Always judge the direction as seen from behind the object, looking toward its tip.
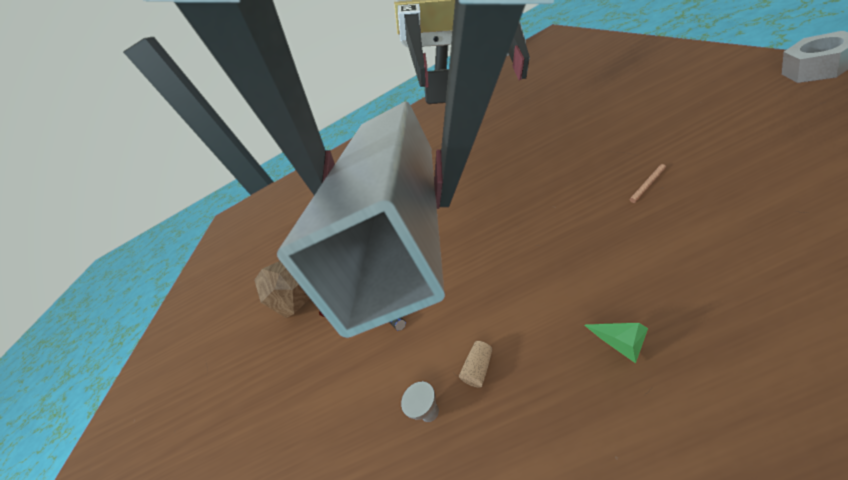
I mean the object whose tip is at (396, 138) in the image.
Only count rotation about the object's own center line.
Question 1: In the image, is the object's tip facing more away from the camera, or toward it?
Away

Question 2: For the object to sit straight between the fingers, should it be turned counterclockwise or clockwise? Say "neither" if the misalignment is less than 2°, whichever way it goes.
Clockwise

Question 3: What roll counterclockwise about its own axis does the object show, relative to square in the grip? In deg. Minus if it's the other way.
27
